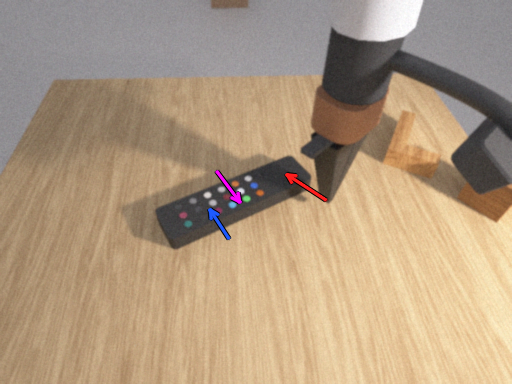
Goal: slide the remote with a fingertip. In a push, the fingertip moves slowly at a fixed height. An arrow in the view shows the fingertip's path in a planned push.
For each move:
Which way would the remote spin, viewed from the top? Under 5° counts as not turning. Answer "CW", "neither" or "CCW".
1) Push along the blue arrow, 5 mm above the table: CW
